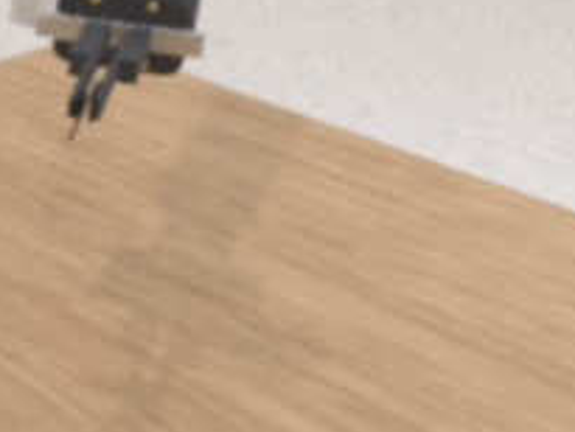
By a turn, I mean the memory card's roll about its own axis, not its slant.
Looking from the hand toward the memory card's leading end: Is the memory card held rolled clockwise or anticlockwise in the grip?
anticlockwise
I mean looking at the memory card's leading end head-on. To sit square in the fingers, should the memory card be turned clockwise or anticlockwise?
anticlockwise
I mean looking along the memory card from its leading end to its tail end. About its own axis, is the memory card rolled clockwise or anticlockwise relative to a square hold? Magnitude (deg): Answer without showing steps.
17 deg clockwise
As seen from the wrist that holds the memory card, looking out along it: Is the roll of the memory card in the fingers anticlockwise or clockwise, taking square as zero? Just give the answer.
anticlockwise
